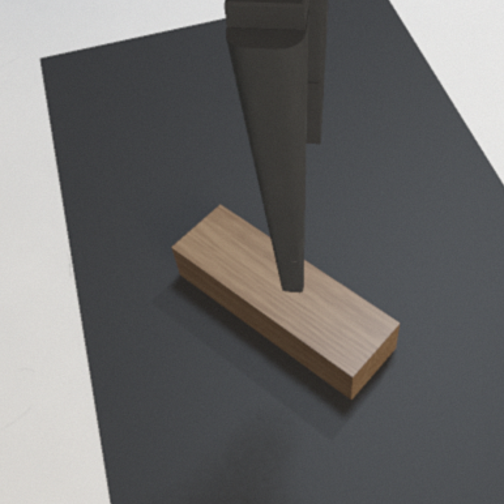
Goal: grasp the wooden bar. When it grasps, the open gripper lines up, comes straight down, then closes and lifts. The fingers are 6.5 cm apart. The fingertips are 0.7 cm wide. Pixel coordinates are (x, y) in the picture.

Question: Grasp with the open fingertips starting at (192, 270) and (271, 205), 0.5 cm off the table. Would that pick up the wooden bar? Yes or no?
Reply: No
